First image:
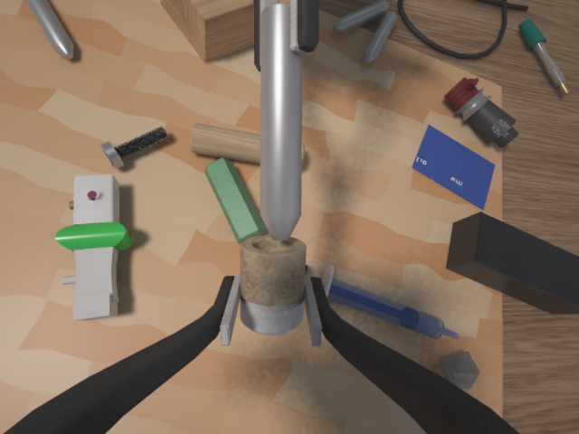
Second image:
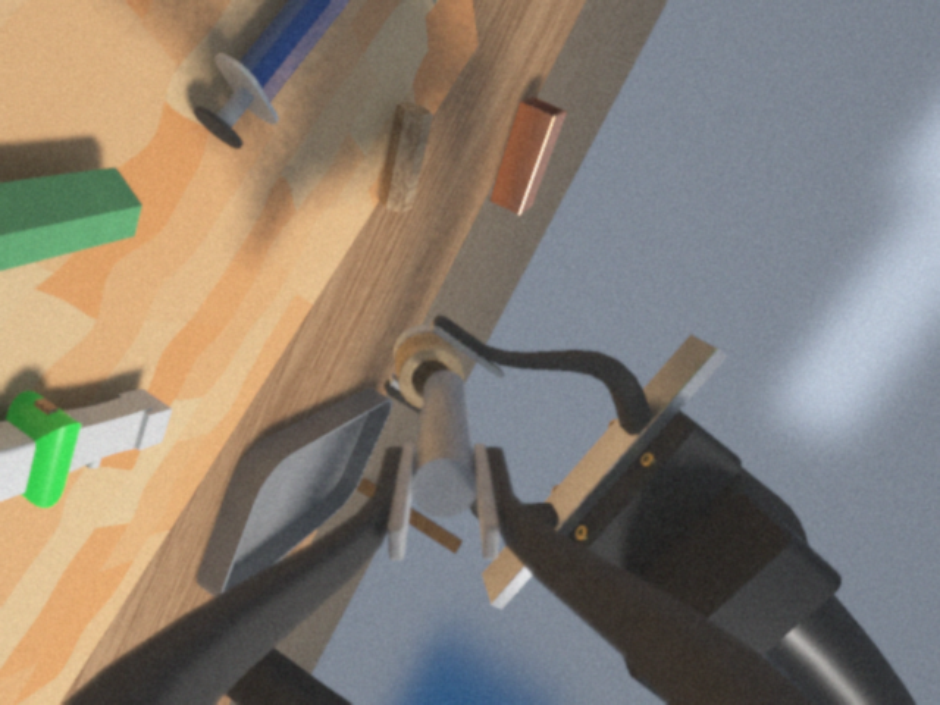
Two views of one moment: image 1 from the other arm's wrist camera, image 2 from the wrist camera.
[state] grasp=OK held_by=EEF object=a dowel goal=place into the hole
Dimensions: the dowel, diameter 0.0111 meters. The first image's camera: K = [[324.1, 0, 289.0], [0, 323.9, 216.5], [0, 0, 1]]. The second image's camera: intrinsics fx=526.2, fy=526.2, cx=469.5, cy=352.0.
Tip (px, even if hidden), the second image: (445, 382)
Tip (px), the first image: (280, 239)
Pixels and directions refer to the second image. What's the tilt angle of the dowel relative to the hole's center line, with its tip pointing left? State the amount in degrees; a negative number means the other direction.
-7
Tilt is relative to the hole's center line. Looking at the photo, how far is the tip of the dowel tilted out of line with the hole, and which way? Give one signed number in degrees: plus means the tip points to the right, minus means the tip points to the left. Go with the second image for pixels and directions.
7°
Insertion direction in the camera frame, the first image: [-0.03, 0.97, 0.23]
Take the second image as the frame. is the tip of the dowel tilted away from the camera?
yes
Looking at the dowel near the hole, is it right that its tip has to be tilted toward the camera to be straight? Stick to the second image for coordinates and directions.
Yes
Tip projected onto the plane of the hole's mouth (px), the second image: (444, 379)
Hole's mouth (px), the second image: (431, 379)
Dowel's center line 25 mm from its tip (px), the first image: (281, 146)
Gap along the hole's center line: 0.0022 m
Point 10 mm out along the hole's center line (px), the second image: (436, 393)
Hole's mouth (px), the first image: (273, 243)
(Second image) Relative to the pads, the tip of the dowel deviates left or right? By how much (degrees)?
0°
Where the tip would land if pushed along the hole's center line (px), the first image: (280, 247)
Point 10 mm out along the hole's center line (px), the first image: (274, 209)
